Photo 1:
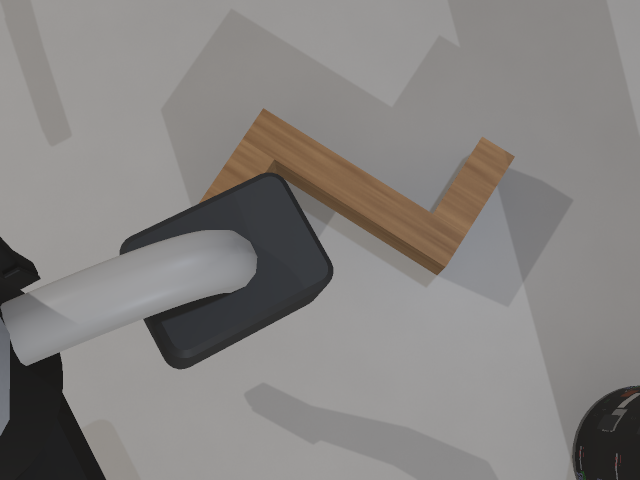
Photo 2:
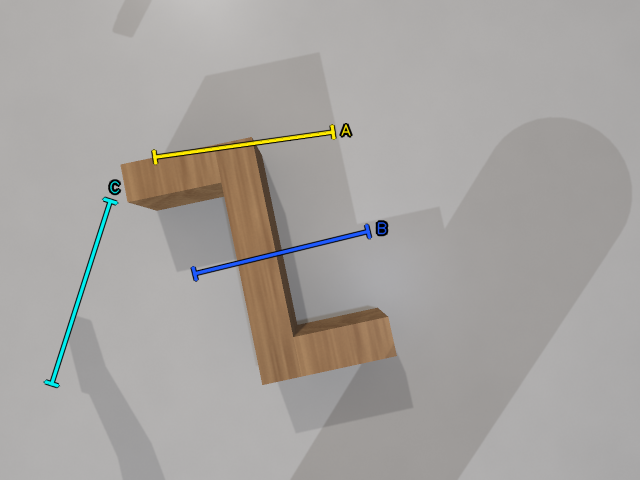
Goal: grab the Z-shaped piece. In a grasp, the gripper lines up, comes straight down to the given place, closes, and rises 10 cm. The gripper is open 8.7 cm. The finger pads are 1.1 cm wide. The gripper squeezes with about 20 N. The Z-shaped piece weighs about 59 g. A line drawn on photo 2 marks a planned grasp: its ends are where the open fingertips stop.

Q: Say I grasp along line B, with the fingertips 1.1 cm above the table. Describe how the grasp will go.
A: It's held firmly, and lifts cleanly.
